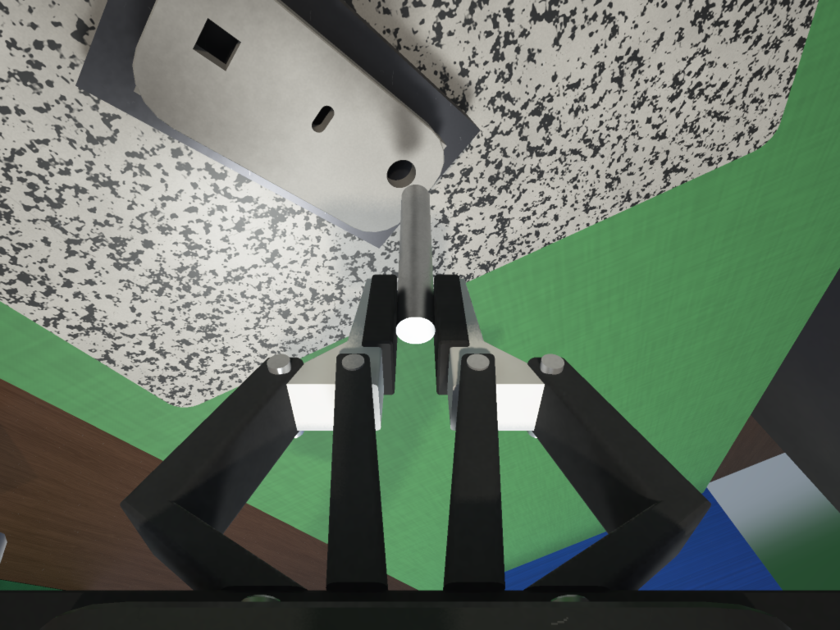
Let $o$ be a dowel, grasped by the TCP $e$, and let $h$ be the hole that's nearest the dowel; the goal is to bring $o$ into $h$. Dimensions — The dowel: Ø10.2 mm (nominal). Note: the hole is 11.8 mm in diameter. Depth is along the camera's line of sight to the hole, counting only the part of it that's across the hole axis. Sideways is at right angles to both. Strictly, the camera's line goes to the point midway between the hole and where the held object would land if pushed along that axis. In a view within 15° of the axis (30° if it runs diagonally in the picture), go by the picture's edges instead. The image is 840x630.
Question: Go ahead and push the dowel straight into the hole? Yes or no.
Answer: No. Tilt the dowel's back end 14° to the right and 7° away from the viewer, pivoting on its tip. Move the dowel 1 mm to the left and 1 mm away from the viewer. Then guide it straight in.
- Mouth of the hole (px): (401, 174)
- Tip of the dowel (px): (415, 197)
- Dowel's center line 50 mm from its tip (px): (415, 291)
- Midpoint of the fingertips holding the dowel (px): (415, 299)
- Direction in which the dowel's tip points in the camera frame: [0.00, -0.72, 0.69]
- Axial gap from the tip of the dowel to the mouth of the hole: 19 mm
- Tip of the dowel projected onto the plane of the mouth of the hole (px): (402, 171)
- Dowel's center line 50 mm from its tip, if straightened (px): (462, 288)
